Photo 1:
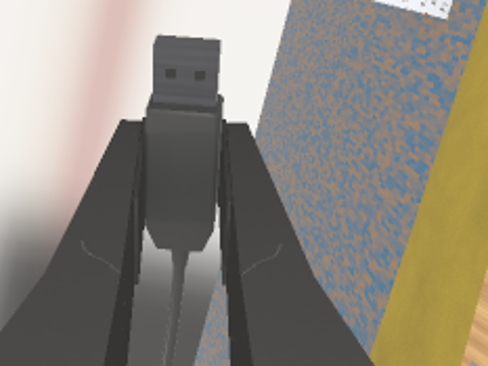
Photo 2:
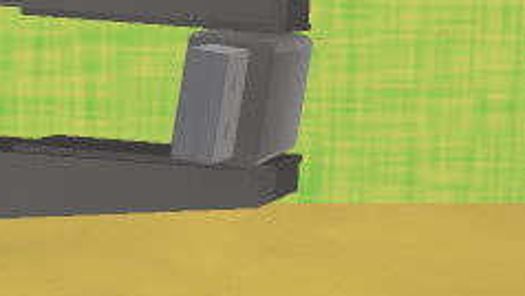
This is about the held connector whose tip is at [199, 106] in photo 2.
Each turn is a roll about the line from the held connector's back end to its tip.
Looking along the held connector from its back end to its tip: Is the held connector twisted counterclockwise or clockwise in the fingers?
counterclockwise
